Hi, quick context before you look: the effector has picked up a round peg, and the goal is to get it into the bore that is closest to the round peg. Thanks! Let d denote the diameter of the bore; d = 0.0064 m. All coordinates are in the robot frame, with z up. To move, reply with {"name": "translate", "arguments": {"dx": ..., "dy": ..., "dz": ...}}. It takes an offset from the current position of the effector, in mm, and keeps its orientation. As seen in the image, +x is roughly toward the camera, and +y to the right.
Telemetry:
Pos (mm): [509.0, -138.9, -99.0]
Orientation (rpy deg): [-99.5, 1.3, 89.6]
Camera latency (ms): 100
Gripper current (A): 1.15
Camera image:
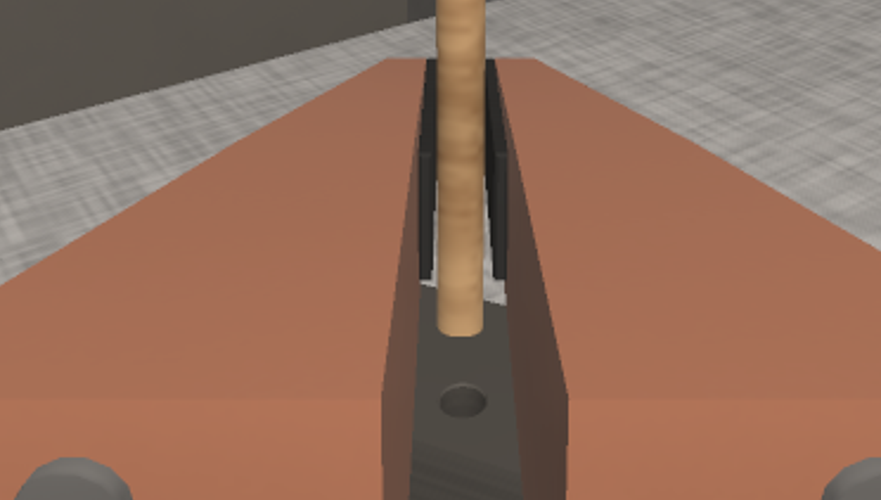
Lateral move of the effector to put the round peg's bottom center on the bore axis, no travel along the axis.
{"name": "translate", "arguments": {"dx": -2.6, "dy": 0.1, "dz": 0.0}}

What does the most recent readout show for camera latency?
100 ms

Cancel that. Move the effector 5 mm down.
{"name": "translate", "arguments": {"dx": 0.0, "dy": 0.0, "dz": -5.0}}
